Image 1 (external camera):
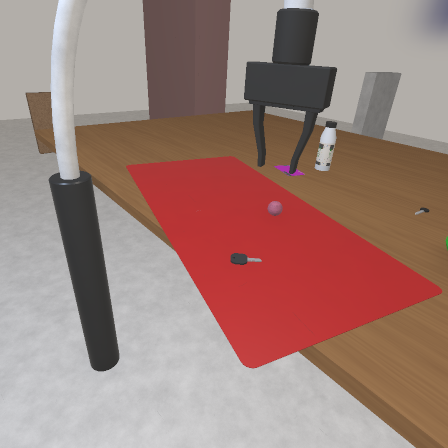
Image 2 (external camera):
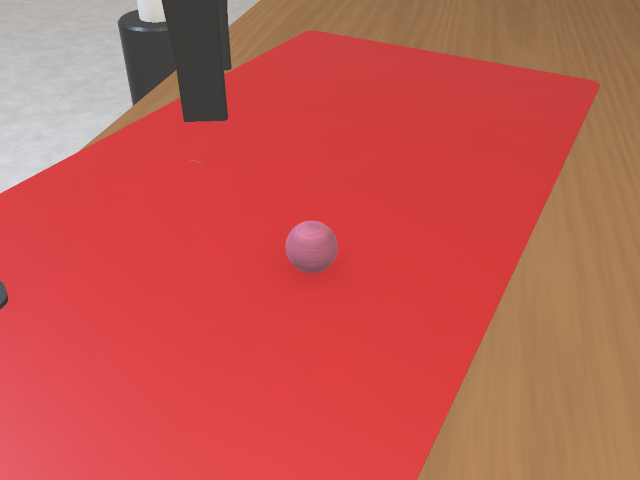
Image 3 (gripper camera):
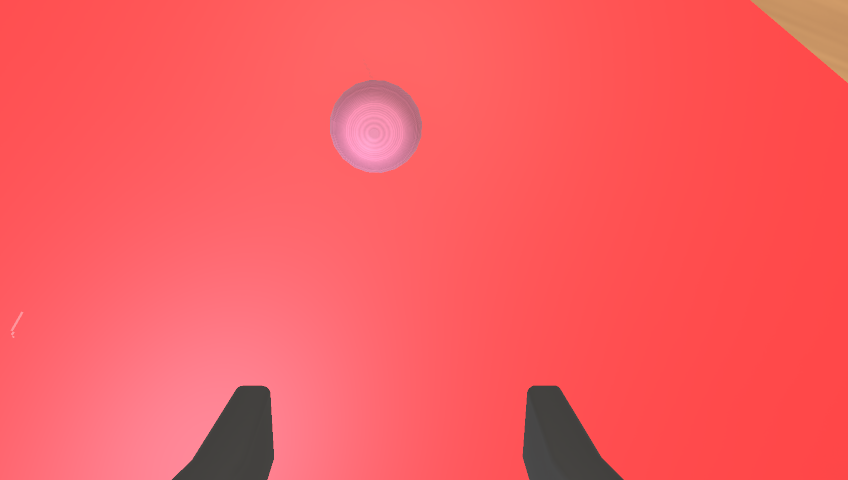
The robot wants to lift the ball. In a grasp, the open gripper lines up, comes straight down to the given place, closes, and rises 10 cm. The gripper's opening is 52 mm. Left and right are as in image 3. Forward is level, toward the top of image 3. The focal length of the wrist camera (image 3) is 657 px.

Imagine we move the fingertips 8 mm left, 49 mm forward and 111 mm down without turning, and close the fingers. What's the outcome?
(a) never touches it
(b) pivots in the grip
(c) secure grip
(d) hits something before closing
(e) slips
c

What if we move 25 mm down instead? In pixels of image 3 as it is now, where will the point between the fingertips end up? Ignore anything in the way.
(399, 366)

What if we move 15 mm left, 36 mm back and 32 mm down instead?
(345, 474)
